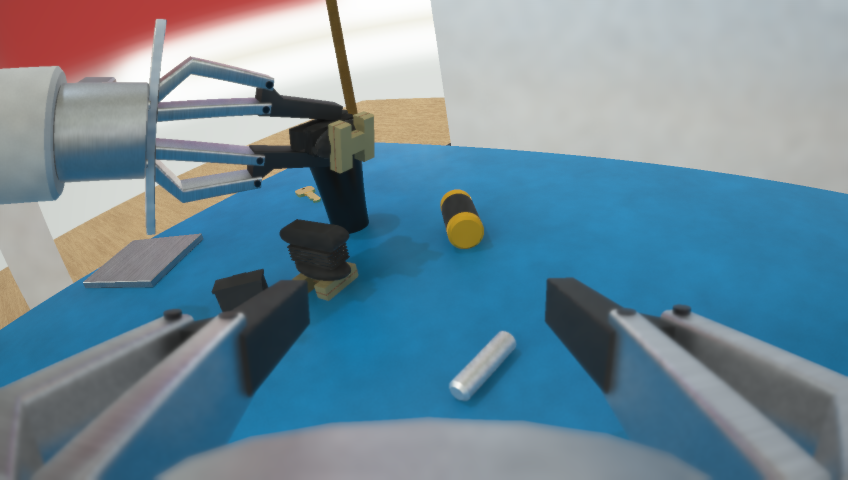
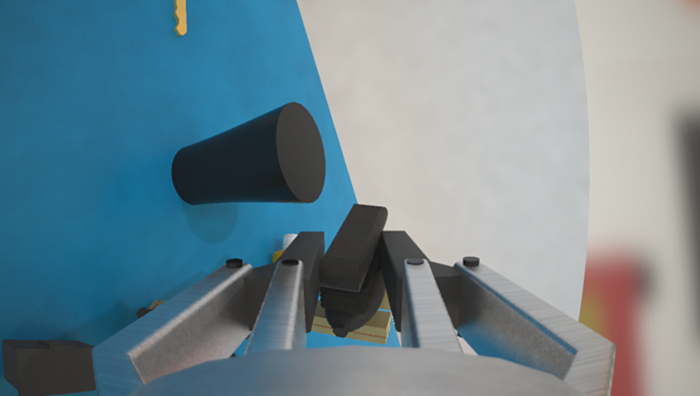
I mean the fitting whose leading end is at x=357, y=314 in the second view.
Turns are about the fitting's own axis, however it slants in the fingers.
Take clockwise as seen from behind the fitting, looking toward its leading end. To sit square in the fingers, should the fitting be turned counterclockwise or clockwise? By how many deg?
16 deg counterclockwise

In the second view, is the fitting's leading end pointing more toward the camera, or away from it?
away
